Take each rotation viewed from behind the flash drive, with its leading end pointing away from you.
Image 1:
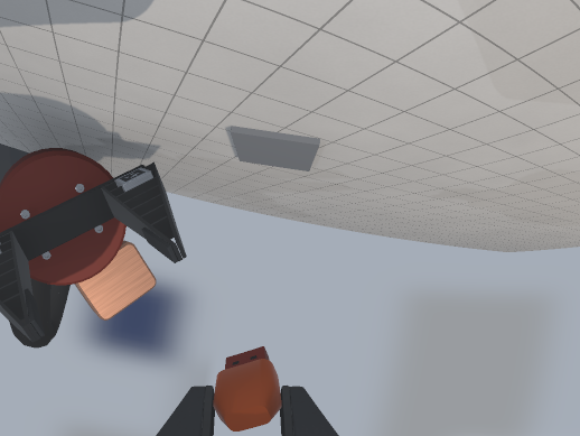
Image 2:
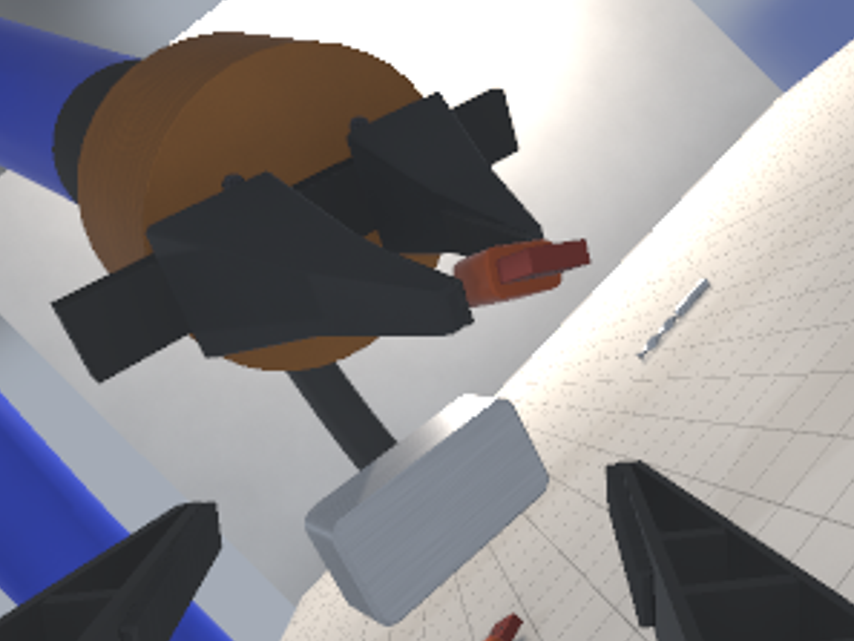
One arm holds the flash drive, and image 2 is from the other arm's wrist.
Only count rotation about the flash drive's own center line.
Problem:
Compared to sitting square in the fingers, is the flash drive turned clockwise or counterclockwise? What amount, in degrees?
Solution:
20.7° counterclockwise
